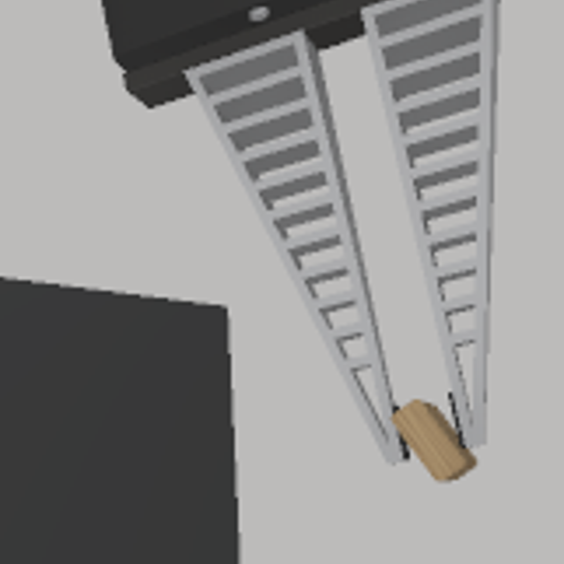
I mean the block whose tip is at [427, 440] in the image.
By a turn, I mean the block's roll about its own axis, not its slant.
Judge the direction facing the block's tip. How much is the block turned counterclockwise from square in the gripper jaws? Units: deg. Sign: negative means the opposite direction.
23

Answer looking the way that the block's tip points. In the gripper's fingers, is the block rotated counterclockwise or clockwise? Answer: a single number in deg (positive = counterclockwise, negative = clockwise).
-23

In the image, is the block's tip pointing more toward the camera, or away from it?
toward

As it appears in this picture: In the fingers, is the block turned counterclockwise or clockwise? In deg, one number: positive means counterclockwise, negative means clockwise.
23

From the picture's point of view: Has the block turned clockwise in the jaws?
no
